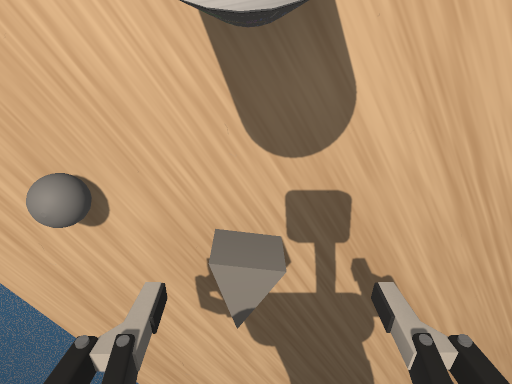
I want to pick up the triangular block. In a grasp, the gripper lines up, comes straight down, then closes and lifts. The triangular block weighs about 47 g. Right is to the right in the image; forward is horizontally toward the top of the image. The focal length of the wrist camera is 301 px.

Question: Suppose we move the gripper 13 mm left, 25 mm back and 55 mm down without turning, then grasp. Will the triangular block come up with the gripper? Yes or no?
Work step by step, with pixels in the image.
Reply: Open fingertips: (172, 255) and (317, 255)
Their height above the table: 20 mm
Way in: clear.
The fingers overlap it by 18 mm from their tips.
Width at the pads: 47 mm
Once gripped, the pads press on it about 10° from head-on.
Weight: about 47 g
Center of mass: (244, 270), 16 mm horizontally from the middle of where it's gripped
The pads can hold that.
Answer: Yes
